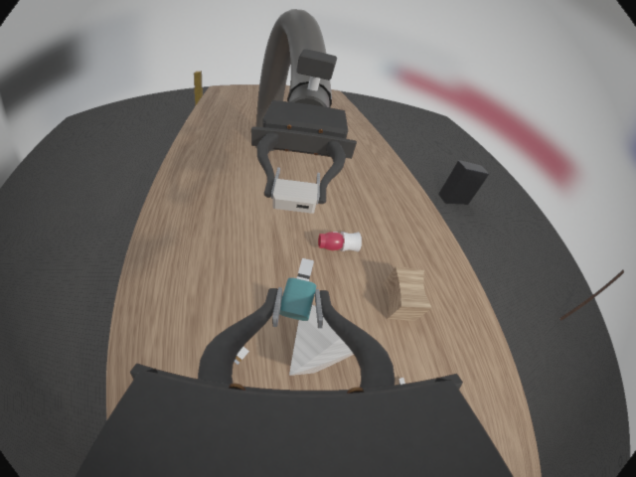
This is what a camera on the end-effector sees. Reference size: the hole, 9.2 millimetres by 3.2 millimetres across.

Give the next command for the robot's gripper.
Tilt the held part's back end 10° to the right, pivoting on its leading end. Turn it 4° clockwise, as seen from its back end. Shift the held part 7 mm to the left and 3 mm toward the viewer. Then push it straight in.

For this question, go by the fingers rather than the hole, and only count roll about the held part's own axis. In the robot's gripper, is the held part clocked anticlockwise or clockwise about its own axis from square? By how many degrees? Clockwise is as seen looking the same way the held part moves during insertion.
Can't tell exactly from this view: probably between 10° clockwise and 24° anticlockwise. I'd look again from closer, or from another side.

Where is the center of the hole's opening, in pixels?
(302, 206)

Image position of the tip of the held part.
(308, 260)

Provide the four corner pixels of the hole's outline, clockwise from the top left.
(297, 204), (308, 206), (308, 208), (296, 207)

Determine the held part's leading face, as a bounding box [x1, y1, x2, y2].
[302, 258, 313, 262]

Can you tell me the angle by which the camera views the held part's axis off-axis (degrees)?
60°

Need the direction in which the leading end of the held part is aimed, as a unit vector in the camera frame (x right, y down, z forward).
[0.20, -0.78, 0.59]

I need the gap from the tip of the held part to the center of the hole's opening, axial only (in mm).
47 mm

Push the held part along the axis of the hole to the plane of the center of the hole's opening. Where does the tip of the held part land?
(311, 209)
